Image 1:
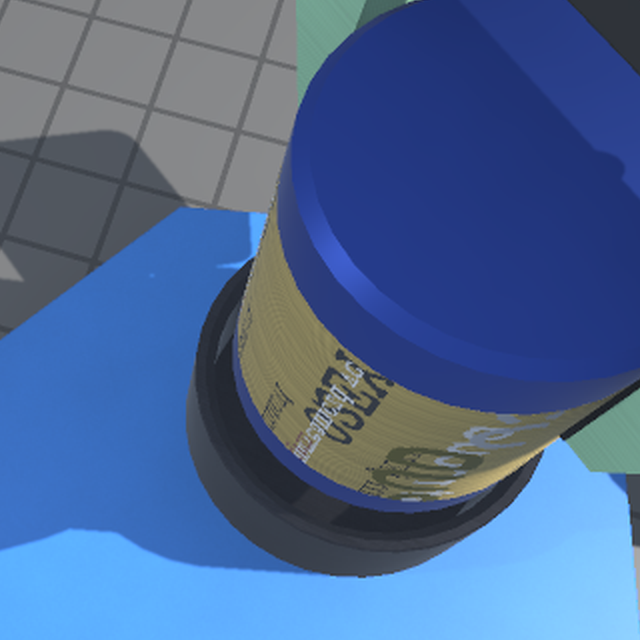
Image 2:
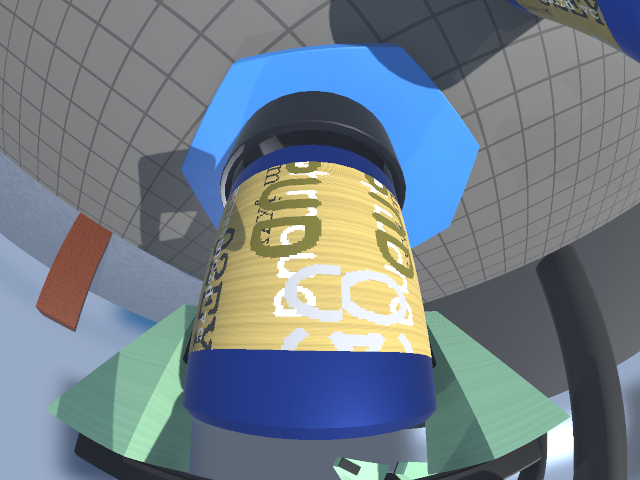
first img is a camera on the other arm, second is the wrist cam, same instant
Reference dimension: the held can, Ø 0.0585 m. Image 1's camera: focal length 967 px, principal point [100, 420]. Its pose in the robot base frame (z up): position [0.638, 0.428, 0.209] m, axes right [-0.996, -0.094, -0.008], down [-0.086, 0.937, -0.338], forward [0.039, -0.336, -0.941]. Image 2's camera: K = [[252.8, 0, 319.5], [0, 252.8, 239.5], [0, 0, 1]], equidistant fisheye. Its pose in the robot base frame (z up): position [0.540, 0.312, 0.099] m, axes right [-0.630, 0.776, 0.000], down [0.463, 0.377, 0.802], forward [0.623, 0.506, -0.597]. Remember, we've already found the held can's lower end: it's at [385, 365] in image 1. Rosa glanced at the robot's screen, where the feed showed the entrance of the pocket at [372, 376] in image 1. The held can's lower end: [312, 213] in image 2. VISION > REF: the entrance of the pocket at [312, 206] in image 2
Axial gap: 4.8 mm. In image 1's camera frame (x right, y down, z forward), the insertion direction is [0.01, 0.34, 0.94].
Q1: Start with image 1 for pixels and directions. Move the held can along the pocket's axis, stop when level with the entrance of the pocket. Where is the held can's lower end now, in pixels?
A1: [378, 374]
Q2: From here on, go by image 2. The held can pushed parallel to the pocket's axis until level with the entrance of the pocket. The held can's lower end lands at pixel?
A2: [313, 203]
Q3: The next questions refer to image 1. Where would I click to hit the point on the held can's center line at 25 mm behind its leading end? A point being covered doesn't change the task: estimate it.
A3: [426, 305]
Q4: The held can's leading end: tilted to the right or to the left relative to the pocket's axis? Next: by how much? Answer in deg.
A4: 0°
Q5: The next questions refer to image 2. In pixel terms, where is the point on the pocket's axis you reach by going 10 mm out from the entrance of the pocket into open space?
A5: [311, 227]
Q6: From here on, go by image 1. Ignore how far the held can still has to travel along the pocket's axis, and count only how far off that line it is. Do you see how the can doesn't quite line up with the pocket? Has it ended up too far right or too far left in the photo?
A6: It's ended up too far right.
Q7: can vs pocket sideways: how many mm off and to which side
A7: 1.2 mm, right
